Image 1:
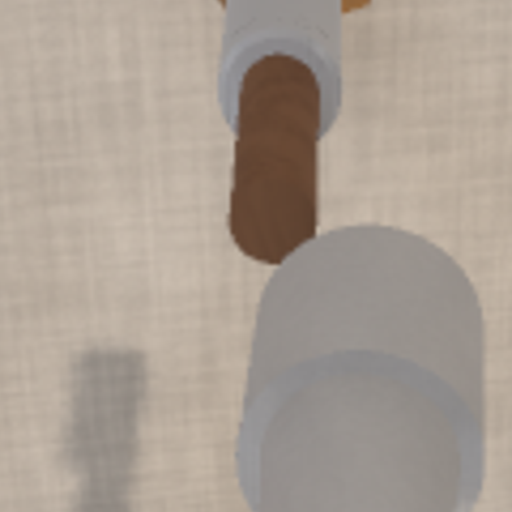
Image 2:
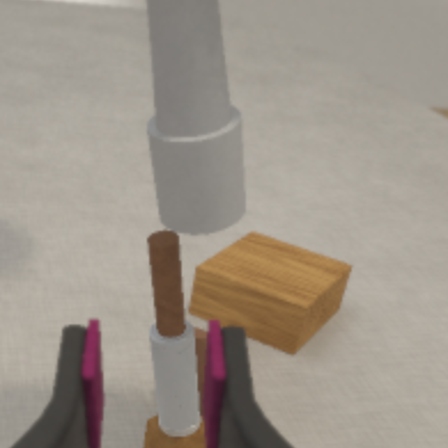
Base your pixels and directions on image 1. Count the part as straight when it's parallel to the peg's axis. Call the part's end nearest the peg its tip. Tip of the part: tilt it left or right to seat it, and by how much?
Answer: Left by 3°
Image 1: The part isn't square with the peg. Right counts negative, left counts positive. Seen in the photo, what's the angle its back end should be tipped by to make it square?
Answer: -3°
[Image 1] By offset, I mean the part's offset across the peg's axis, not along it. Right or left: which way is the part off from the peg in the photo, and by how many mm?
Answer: Right, 8 mm
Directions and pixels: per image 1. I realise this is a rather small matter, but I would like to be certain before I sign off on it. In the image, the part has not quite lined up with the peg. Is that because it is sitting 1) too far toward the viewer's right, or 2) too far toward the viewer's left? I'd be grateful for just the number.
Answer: 1
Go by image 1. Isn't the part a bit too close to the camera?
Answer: No
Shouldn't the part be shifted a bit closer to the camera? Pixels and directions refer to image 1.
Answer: Yes
